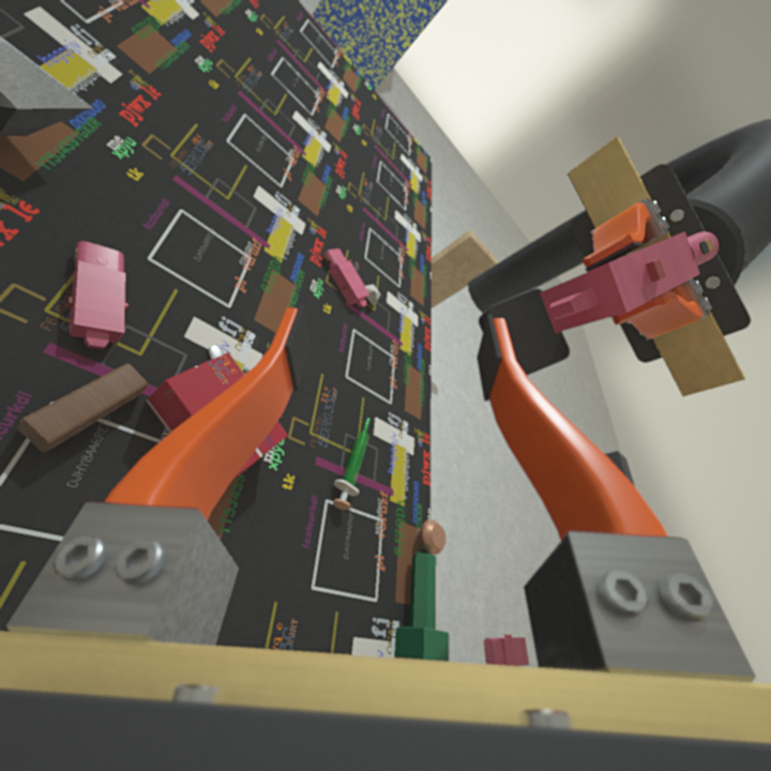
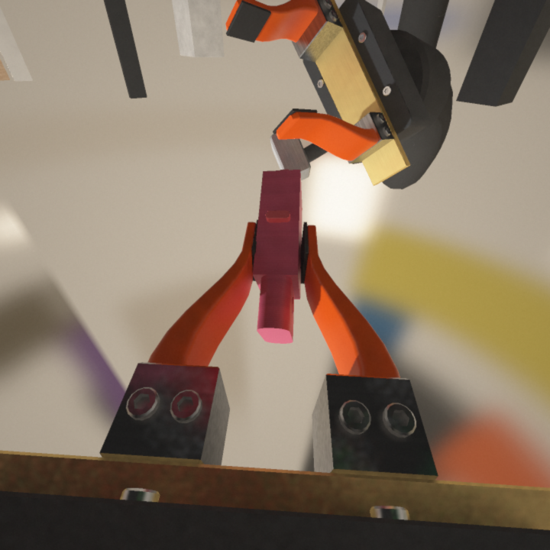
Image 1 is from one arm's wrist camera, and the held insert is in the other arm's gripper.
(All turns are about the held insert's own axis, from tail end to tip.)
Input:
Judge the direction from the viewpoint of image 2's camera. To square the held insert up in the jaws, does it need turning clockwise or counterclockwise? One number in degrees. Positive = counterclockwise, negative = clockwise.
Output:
-7
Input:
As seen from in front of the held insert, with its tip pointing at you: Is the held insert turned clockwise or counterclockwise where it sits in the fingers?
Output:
Clockwise
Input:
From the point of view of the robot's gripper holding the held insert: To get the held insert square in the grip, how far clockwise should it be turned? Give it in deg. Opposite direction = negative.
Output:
7
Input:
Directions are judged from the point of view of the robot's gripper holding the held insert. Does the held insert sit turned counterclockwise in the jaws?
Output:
Yes
